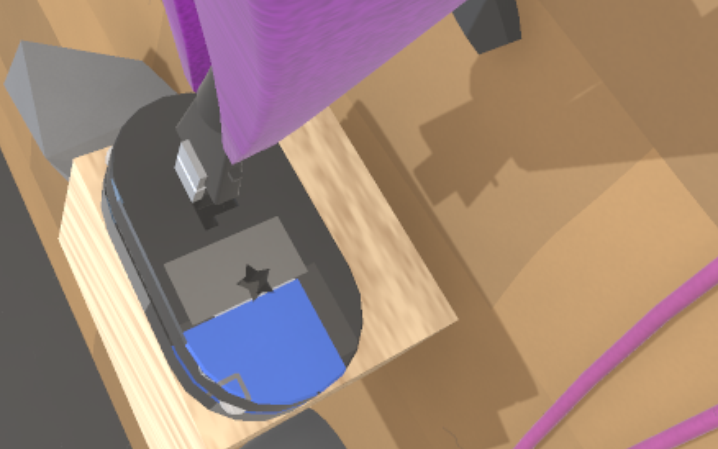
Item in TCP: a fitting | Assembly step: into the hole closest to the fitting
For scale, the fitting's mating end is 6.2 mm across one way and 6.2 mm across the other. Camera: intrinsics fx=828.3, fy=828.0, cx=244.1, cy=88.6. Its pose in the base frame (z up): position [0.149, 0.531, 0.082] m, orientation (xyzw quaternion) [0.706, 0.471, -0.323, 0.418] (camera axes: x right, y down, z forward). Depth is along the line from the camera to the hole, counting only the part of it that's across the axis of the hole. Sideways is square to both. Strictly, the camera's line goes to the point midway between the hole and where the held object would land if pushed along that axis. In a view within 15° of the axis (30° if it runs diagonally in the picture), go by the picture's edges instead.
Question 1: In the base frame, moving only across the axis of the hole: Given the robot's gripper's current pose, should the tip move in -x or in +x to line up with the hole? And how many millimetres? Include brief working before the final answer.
Move right ≈ 3.8 mm, along [0.74, 0.27, -0.61]
Move away from the camera ≈ -1.1 mm, along [-0.57, -0.21, -0.79]
x: 3.8 × 0.74 + -1.1 × -0.57 = 3.4 mm
Answer: +x, 3.4 mm
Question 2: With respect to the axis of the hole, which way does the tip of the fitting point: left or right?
Right
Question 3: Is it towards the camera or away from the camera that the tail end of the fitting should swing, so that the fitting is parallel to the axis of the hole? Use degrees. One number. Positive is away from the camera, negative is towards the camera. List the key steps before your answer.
Tip at (201, 178)
10 mm back along its center line: (209, 153)
If it were straight, that would be at (215, 149)
The difference has a component of 6.0 px towards the camera
At about 5.98 px/mm, that's 6.0 / 5.98 = 1.0 mm
Its tail end leans asin(1.0 / 10) = 6° that way, so its tip points away from the camera
Answer: 6
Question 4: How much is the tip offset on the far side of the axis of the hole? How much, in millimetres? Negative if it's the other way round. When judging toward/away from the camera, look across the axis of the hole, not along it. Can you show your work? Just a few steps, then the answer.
Tip at (201, 178), hole at (215, 203)
Gap along the axis ≈ 3.2 mm
Pushed straight in, it lands at (196, 186)
Its miss has a component of 6.0 px away from the camera
Scale that way ≈ 5.67 px/mm
Offset = 6.0 / 5.67 = 1.1 mm
Answer: 1.1
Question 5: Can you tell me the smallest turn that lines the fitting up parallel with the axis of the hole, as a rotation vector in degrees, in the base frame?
[-6, -2, 1]
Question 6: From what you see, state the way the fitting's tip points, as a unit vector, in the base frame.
[0.32, -0.94, -0.11]
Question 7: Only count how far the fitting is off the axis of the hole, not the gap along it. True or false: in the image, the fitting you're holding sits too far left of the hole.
True
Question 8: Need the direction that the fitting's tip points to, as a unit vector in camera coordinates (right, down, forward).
[-0.17, 0.46, 0.87]
